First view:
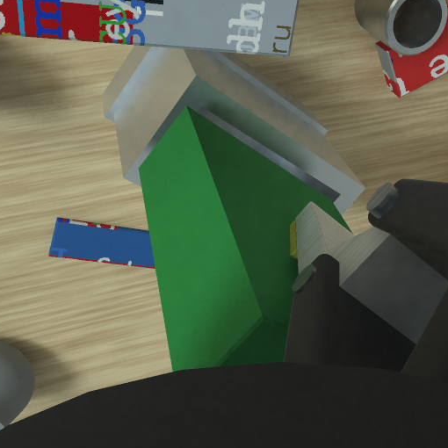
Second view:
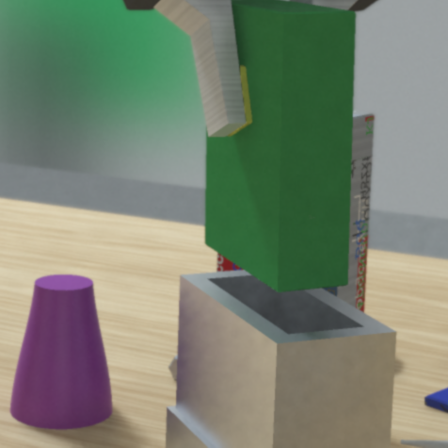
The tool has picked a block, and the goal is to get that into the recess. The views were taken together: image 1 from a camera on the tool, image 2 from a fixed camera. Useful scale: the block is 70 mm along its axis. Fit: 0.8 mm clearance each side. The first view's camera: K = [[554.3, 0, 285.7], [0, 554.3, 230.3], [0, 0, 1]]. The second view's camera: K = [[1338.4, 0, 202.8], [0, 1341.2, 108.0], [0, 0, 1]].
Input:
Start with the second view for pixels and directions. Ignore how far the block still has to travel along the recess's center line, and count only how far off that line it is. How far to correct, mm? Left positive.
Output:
-2.8 mm
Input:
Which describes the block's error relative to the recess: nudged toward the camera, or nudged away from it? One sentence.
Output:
It's nudged away from the camera.
